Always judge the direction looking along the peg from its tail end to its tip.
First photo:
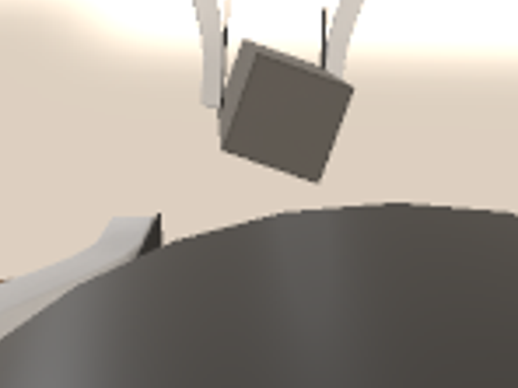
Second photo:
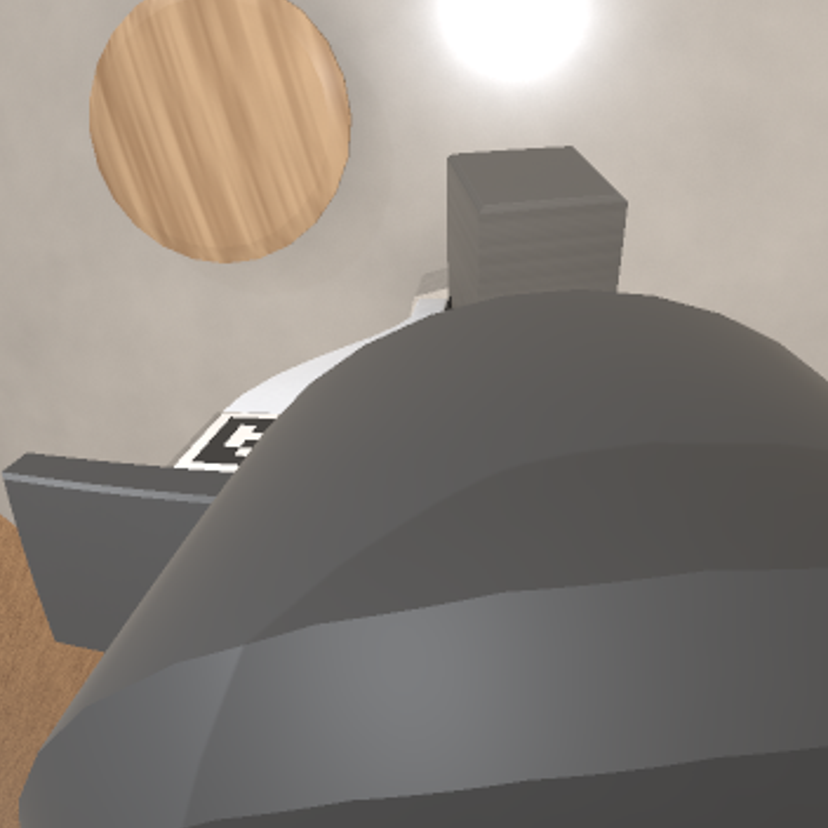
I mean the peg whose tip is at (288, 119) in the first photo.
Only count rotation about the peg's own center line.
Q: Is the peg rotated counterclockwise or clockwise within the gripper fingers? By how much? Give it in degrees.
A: 15 degrees counterclockwise

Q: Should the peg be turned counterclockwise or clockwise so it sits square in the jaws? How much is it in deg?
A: 15 degrees clockwise
